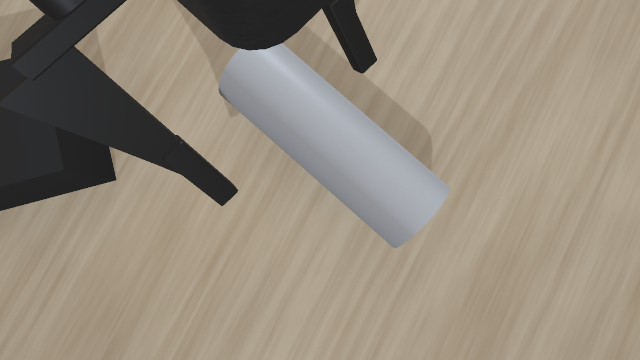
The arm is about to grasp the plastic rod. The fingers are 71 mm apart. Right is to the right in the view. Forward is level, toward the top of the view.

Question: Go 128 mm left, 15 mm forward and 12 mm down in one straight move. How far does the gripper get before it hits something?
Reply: About 31 mm
